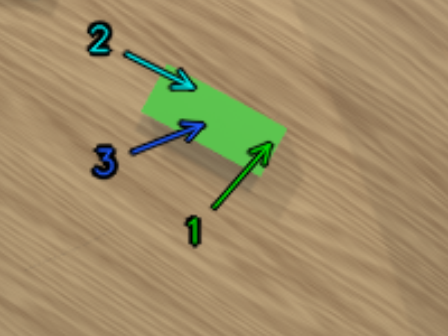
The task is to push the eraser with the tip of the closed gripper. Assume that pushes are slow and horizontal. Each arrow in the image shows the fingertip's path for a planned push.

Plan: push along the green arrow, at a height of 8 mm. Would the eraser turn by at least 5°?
Yes.
